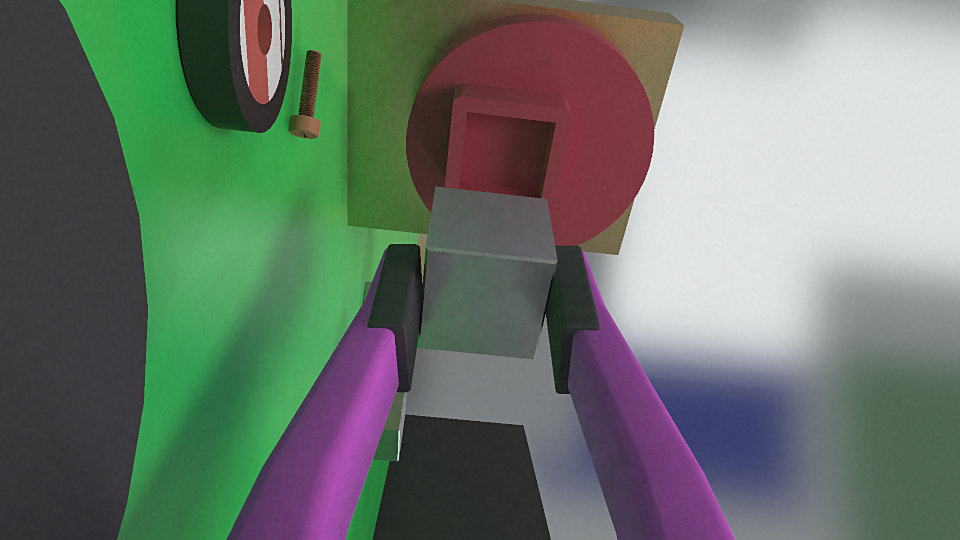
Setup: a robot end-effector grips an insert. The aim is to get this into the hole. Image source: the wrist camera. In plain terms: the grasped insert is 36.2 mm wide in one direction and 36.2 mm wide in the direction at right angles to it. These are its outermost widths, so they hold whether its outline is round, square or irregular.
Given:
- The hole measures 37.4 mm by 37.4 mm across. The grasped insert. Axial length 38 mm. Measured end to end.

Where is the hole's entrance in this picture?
[505, 158]
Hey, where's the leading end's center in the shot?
[484, 239]
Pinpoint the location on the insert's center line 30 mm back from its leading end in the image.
[484, 290]
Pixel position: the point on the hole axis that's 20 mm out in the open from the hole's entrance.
[506, 178]
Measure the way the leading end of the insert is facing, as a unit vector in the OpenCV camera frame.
[0.01, -0.55, 0.83]
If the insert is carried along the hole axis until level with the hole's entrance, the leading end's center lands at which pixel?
[485, 158]
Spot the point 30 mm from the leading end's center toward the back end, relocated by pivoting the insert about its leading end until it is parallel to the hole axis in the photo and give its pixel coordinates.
[484, 290]
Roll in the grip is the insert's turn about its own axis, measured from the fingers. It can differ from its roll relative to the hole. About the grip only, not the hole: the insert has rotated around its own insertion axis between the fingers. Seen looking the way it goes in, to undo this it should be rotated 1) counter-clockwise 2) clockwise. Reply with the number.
1
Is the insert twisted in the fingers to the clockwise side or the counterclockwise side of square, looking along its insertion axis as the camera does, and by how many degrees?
the clockwise side, 7 degrees
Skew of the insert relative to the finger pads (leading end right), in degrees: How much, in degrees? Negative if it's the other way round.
0
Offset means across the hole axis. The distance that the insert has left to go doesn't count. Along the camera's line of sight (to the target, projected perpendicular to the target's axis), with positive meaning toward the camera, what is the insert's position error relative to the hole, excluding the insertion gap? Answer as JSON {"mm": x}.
{"mm": 0.7}
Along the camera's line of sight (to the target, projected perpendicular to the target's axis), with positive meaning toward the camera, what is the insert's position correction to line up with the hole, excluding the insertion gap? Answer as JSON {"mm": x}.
{"mm": -0.7}
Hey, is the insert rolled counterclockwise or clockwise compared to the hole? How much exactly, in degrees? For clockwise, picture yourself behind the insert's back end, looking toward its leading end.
0°
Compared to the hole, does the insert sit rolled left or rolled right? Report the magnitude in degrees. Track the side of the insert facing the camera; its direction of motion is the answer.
0°
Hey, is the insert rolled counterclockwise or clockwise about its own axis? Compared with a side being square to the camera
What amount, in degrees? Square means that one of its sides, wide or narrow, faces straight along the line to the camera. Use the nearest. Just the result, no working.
clockwise, 7°
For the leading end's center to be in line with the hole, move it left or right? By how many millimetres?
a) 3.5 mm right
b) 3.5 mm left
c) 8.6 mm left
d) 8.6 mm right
d
